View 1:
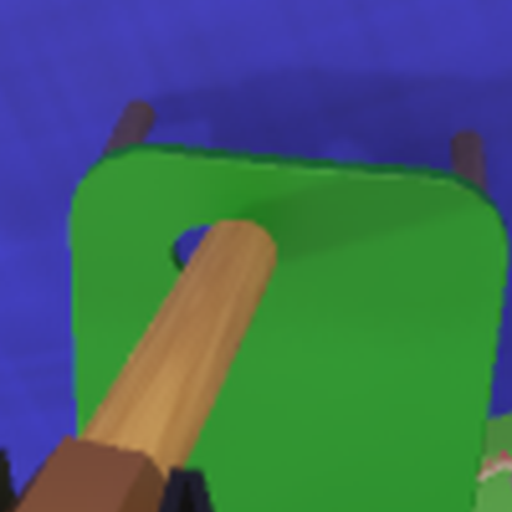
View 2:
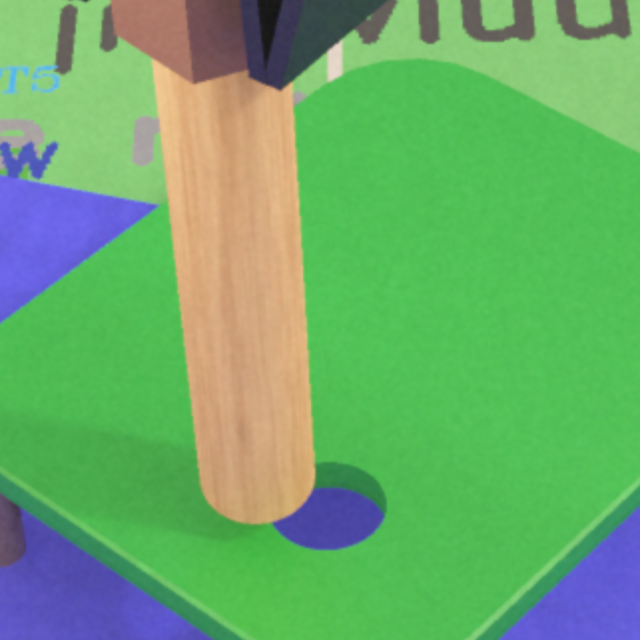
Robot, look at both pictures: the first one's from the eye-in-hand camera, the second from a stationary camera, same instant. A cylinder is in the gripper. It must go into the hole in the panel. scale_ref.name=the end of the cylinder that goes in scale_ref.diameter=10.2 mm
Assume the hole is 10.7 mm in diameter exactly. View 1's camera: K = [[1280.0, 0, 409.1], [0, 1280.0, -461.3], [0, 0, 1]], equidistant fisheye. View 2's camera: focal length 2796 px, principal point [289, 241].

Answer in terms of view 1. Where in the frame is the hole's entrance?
[210, 258]
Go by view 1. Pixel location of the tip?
[240, 250]
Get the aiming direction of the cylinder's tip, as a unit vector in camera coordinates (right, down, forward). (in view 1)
[0.08, 0.12, 0.99]
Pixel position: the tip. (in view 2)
[258, 481]
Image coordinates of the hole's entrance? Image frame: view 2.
[327, 505]
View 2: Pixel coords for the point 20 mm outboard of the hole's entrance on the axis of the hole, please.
[320, 344]
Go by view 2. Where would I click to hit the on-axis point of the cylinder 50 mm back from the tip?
[224, 98]
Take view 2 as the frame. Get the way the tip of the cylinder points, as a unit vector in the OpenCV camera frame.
[0.04, 0.64, 0.77]
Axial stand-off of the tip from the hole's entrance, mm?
3.5 mm
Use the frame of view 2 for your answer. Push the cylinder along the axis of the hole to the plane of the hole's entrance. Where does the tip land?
[259, 508]
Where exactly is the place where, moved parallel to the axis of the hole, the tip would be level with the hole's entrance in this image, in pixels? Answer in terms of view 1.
[243, 237]
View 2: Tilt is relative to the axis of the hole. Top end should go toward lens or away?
away
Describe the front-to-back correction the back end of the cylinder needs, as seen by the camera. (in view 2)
Leaning away from the camera
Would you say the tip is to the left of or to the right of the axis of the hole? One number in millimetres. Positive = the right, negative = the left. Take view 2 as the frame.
-6.1
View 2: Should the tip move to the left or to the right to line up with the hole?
right
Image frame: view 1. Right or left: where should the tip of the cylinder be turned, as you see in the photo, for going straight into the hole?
left
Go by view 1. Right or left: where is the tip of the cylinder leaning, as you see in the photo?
right
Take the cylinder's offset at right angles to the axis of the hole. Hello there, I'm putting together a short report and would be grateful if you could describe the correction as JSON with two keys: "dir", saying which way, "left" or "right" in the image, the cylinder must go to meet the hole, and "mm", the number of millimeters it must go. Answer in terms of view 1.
{"dir": "left", "mm": 3.6}
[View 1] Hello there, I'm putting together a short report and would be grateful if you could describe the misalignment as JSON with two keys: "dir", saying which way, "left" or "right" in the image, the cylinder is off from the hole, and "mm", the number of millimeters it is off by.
{"dir": "right", "mm": 3.6}
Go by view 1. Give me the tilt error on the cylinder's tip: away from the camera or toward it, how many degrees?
Away from the camera, 5.4°
